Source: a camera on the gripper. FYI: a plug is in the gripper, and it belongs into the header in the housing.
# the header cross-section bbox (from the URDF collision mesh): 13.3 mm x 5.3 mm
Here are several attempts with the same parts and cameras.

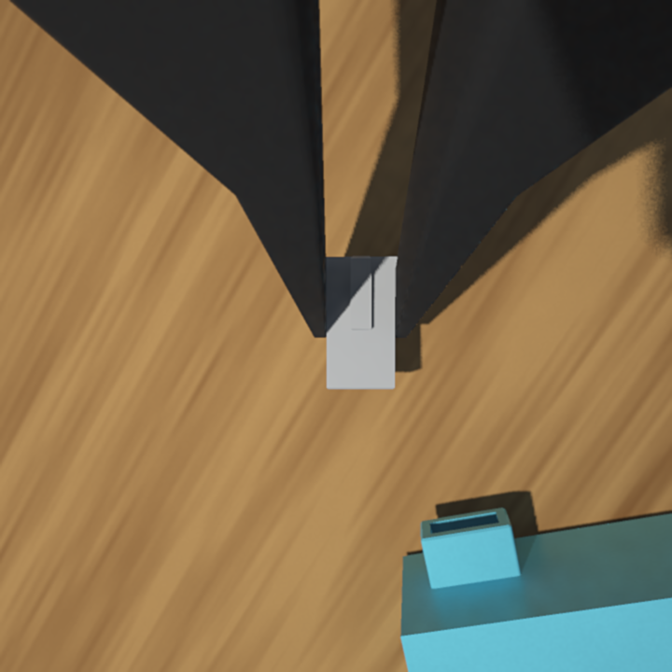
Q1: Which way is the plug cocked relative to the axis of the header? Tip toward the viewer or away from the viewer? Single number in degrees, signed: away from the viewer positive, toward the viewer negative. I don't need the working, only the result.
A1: -4
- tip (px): (360, 387)
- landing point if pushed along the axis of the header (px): (392, 535)

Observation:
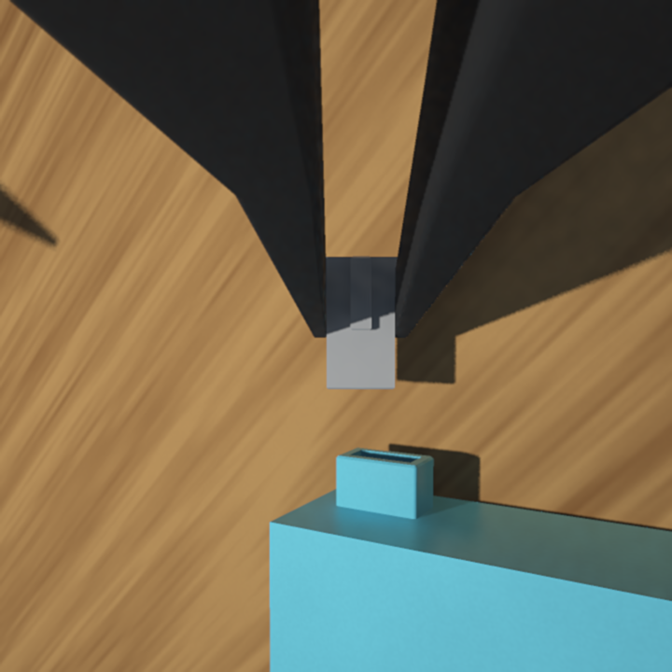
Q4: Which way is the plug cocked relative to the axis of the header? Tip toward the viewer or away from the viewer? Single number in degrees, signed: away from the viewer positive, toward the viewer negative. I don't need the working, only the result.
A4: 0
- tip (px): (360, 387)
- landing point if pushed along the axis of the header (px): (359, 458)

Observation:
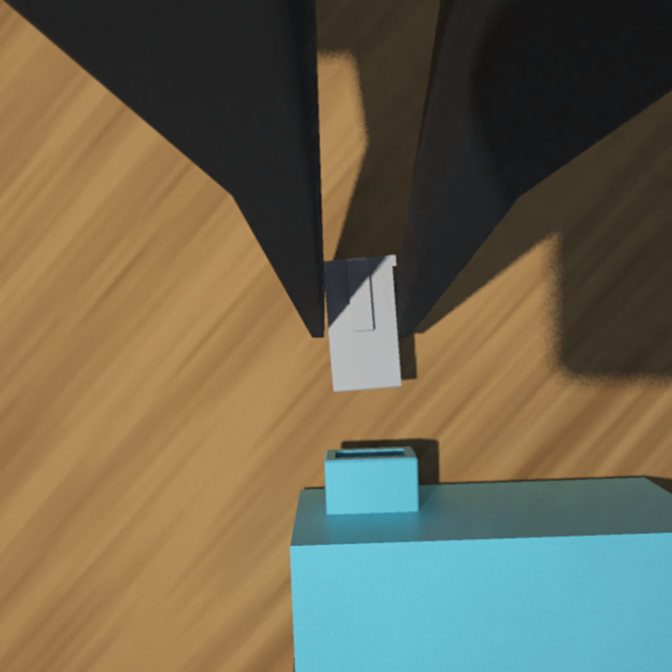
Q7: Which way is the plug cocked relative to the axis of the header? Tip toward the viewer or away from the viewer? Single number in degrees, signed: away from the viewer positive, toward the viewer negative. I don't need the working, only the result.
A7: +2
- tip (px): (366, 387)
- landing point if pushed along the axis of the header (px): (368, 449)

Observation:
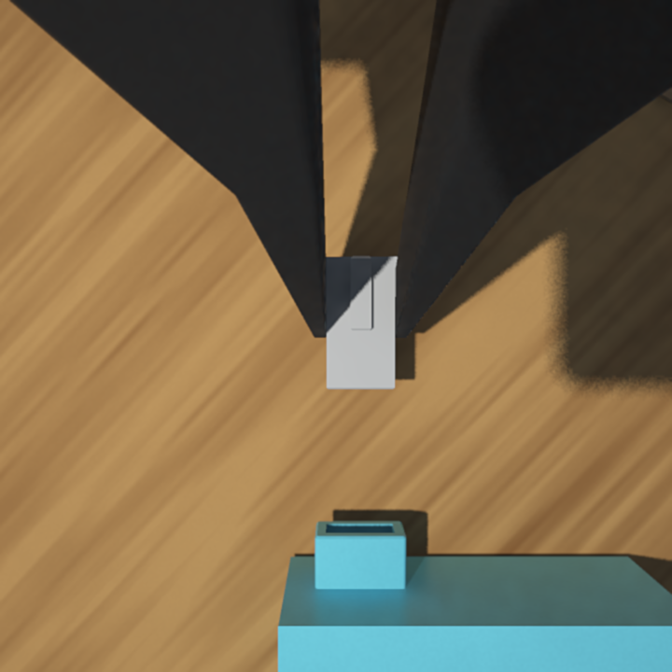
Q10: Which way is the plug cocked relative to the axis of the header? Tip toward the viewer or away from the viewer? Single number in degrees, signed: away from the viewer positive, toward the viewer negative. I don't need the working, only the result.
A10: 0
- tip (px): (360, 387)
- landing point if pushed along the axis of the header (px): (359, 528)

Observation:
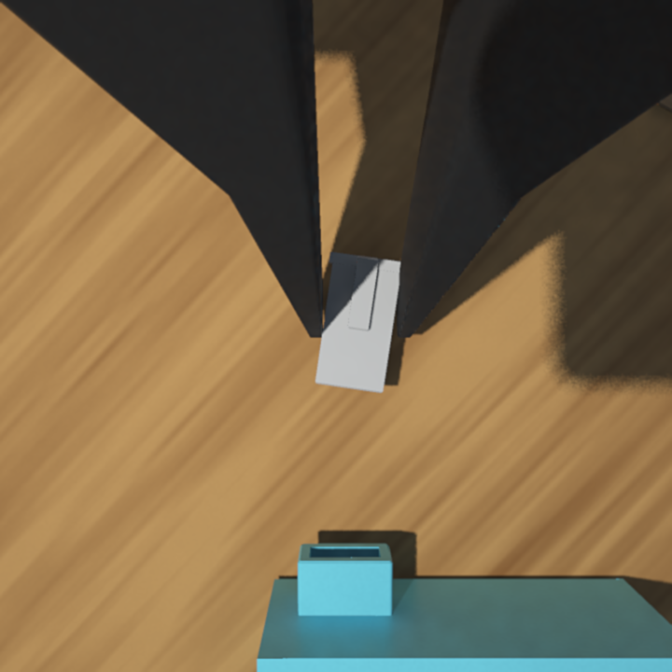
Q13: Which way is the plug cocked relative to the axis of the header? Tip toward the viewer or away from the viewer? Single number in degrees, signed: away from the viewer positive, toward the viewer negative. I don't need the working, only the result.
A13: 0
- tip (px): (348, 386)
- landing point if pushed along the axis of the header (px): (348, 542)

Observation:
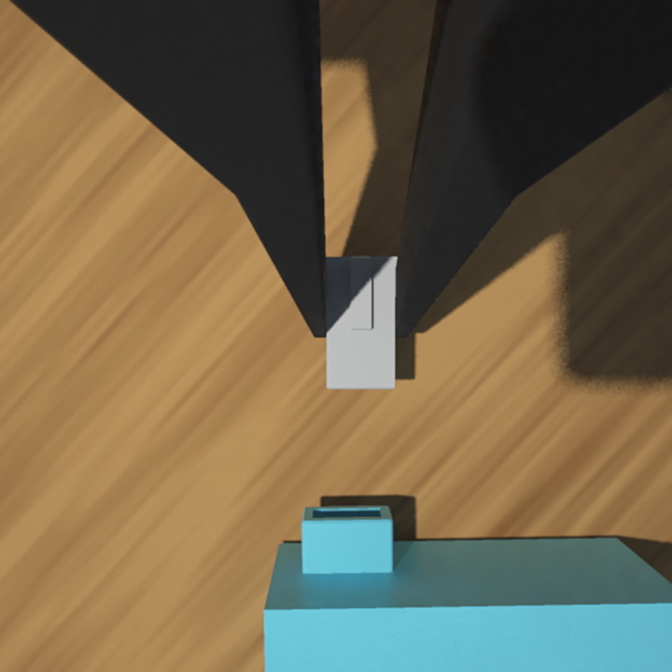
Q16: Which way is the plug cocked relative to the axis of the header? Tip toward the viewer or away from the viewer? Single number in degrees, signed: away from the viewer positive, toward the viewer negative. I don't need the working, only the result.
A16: 0
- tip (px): (360, 387)
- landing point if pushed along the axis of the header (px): (361, 512)

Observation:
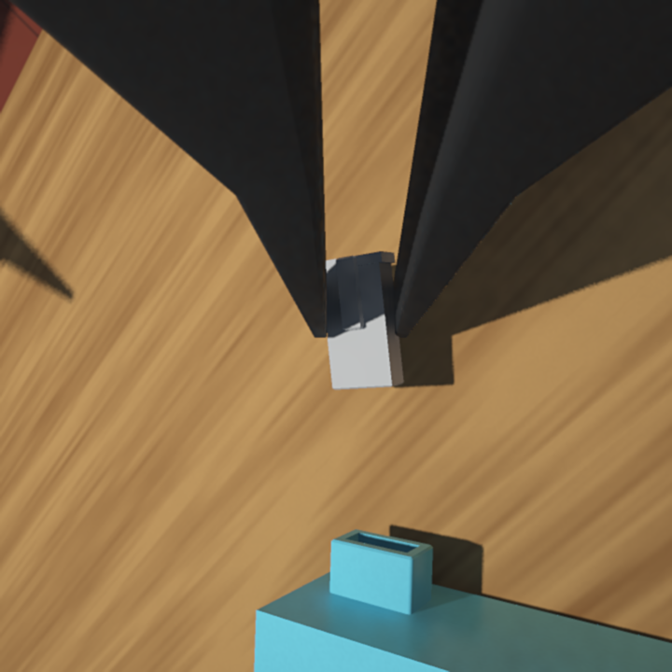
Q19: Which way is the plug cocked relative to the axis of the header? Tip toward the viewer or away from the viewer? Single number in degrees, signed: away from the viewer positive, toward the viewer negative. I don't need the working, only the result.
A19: +1
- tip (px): (367, 386)
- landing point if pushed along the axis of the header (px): (363, 538)

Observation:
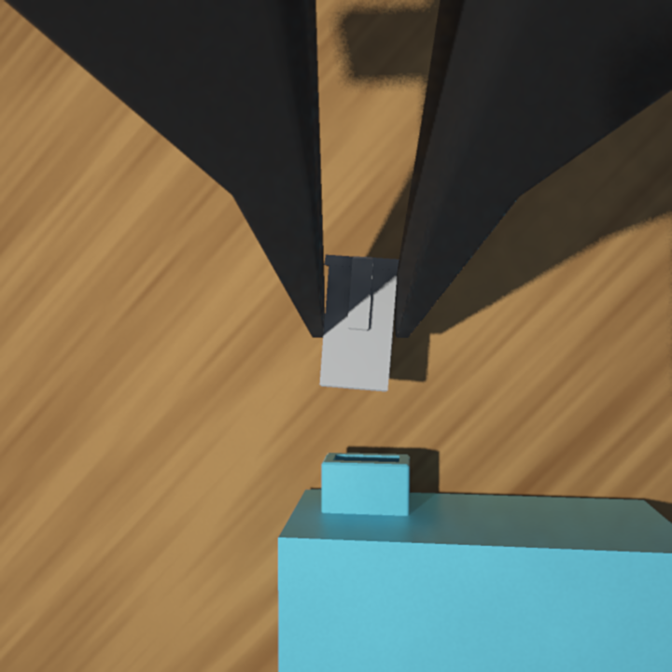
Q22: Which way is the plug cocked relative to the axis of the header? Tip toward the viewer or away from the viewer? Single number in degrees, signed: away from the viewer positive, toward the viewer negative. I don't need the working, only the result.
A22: 0
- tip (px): (354, 387)
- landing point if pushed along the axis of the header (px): (354, 464)
